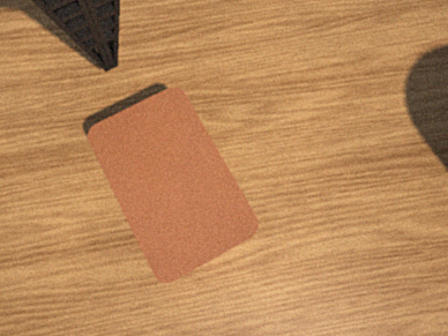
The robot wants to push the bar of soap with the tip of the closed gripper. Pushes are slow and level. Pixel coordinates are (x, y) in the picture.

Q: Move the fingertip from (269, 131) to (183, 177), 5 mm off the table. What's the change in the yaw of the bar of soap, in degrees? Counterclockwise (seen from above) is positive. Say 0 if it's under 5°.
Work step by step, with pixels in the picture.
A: In the picture, it goes mostly left.
The center of mass is at (171, 181).
The push's line passes through the center of mass.
Pushing left, through the center of mass, slides it with almost no turn.
Answer: 0
